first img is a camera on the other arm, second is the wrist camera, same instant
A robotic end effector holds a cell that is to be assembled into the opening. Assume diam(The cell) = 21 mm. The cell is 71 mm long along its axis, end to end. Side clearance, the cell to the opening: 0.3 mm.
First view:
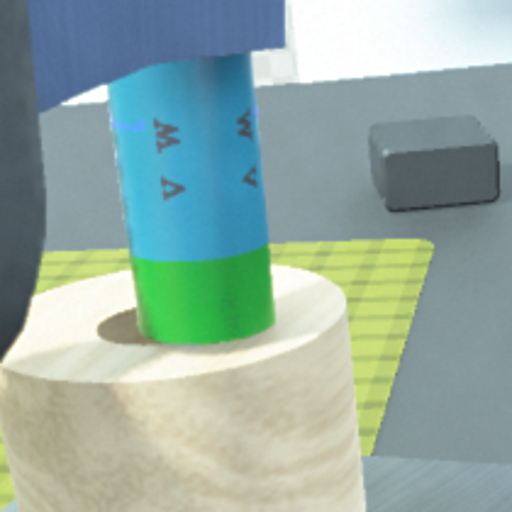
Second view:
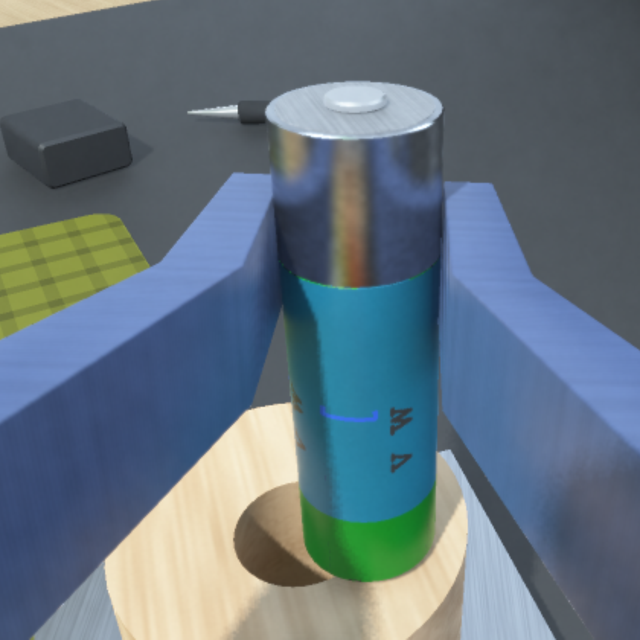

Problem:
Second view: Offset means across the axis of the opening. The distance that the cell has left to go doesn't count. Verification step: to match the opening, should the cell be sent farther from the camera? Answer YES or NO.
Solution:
YES

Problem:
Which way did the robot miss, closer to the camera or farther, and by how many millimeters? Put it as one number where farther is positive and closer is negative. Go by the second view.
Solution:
-2.6 mm

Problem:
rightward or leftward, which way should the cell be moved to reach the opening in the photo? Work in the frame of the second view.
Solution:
leftward

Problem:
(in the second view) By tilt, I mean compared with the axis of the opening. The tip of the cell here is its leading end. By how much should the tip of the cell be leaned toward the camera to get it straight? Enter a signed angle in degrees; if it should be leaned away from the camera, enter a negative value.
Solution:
-3°

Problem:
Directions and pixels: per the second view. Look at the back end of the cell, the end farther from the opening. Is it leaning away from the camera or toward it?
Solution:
Away

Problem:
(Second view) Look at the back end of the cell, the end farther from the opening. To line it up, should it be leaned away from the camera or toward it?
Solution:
Toward it
